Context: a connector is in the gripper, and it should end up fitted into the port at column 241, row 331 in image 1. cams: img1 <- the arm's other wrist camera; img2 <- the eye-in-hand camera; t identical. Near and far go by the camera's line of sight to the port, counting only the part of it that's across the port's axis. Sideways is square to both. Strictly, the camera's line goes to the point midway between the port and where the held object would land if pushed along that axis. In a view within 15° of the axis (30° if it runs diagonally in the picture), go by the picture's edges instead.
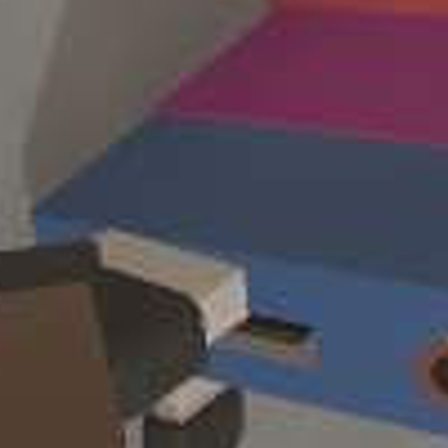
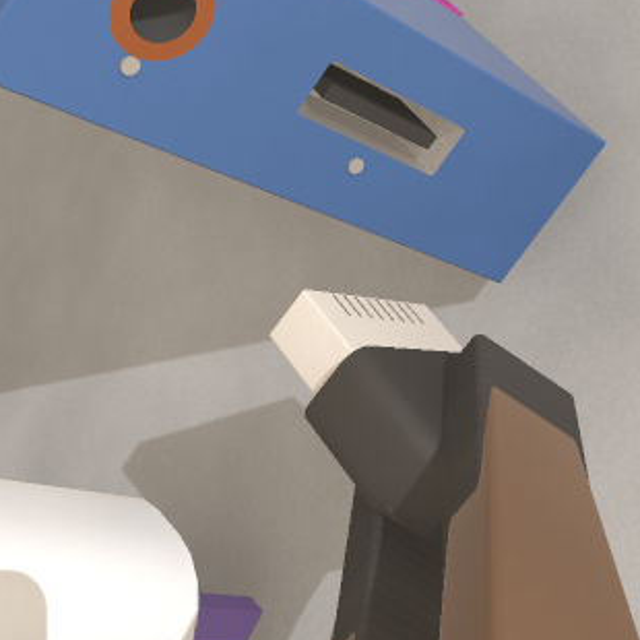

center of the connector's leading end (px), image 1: (177, 270)
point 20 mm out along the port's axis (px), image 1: (173, 411)
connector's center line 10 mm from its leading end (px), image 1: (123, 303)
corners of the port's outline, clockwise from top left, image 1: (169, 296), (313, 326), (315, 368), (174, 335)
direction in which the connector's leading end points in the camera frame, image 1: [0.73, -0.34, 0.59]
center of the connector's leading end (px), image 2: (351, 318)
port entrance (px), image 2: (385, 121)
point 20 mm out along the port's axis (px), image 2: (472, 213)
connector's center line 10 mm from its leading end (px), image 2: (400, 379)
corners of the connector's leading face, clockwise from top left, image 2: (302, 287), (425, 303), (393, 344), (267, 335)
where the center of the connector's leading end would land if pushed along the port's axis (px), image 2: (298, 248)
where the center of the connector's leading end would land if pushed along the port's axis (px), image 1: (227, 218)

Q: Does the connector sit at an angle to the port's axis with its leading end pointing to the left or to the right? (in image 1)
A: right

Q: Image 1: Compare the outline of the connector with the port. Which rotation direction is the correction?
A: Clockwise

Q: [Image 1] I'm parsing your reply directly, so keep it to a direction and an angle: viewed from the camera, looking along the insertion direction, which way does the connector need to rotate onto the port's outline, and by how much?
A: clockwise 2.0°

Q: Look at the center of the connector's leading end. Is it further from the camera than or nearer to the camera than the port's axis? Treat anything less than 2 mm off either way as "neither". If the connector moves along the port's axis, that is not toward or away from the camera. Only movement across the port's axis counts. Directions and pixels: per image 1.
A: nearer

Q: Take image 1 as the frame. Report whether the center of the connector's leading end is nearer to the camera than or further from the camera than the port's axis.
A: nearer

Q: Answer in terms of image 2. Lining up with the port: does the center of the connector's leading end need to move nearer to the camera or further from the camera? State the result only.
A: nearer

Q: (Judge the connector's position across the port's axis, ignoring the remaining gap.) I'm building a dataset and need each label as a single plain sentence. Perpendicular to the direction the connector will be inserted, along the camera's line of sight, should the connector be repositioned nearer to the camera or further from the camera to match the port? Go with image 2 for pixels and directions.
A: It should be repositioned nearer to the camera.
